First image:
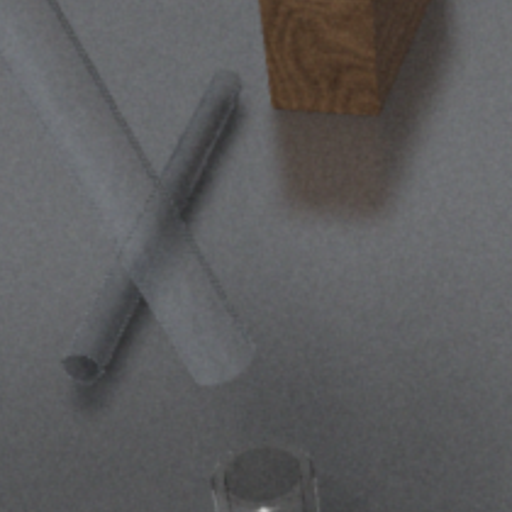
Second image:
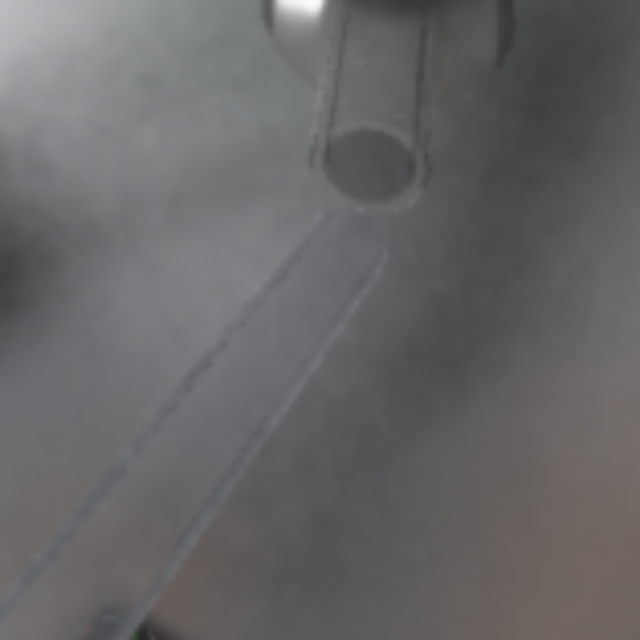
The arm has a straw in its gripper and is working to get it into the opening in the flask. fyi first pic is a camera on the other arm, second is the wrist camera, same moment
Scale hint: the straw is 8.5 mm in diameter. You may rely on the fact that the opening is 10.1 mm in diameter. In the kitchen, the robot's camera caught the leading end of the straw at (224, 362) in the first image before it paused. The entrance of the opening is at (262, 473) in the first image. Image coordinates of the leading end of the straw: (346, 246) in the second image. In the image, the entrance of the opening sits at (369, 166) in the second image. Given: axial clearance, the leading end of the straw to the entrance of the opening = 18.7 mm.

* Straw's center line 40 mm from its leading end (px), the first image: (63, 91)
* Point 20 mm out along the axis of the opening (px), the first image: (245, 357)
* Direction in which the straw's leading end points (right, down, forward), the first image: [0.37, 0.78, 0.51]
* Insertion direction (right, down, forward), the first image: [0.03, 0.80, 0.59]
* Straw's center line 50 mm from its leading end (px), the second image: (207, 431)
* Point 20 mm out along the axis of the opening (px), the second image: (356, 275)
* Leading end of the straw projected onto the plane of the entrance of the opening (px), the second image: (359, 146)
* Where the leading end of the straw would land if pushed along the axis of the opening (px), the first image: (242, 470)
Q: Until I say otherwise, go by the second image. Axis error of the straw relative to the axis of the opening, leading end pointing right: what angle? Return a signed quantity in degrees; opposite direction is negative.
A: 11
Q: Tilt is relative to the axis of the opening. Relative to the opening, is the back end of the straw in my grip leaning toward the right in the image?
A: No
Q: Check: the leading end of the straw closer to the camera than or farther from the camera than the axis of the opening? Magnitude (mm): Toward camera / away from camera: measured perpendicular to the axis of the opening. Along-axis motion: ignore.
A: Closer, 2.5 mm
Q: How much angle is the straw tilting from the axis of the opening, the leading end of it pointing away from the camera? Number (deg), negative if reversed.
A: 17
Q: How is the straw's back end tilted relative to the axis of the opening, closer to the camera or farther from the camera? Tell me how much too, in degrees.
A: Closer, 17 degrees
